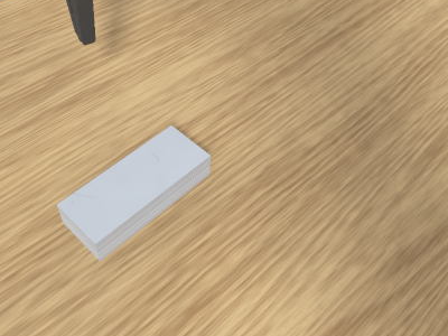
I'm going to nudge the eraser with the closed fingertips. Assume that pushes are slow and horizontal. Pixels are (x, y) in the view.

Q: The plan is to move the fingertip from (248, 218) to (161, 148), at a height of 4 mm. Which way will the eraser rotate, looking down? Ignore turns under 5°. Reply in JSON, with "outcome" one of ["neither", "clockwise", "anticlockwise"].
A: {"outcome": "anticlockwise"}
